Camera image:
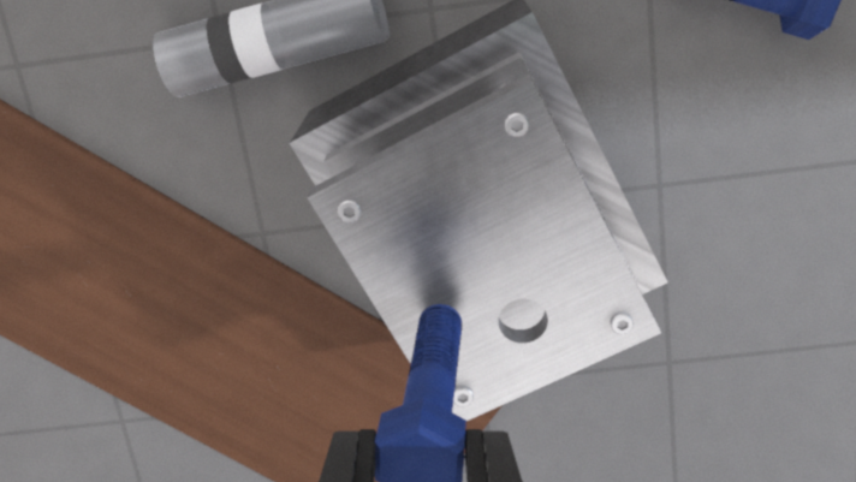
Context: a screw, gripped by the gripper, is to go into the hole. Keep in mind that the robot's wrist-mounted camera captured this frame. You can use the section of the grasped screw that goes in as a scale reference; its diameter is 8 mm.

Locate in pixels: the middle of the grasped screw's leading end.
(441, 321)
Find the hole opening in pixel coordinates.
(523, 321)
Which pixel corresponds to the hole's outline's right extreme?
(547, 319)
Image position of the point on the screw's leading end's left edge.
(419, 322)
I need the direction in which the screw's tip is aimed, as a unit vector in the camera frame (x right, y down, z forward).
[0.10, -0.43, 0.90]
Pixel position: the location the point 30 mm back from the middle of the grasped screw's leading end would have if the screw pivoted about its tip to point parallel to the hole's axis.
(439, 416)
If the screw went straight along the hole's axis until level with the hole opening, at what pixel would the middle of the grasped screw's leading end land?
(441, 310)
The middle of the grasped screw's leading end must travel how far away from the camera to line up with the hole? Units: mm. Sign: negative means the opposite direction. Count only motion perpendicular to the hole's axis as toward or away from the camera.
3
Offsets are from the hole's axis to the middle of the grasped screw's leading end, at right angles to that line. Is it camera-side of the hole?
Yes.
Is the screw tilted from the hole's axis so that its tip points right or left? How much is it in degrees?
Right, 5°
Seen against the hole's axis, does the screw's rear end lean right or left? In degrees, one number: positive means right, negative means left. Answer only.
-5
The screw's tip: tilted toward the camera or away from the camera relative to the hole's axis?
Toward
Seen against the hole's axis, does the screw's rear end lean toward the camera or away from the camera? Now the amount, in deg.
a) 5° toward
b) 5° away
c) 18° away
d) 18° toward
b
